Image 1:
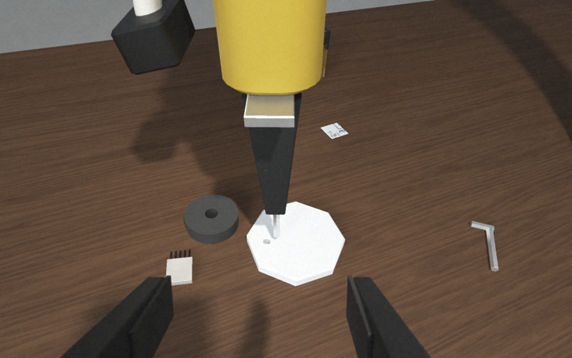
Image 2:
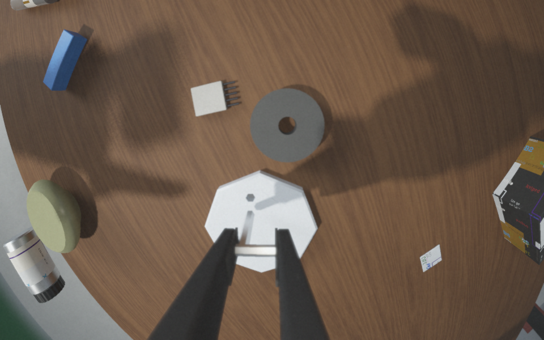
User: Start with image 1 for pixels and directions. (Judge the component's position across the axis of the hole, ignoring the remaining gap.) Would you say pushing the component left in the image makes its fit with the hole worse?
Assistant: No

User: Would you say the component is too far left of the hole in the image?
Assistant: No

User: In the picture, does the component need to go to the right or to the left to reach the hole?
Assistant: It needs to go to the left.

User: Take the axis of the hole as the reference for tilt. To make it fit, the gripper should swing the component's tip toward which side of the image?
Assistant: Left

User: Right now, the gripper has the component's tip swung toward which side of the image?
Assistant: Right
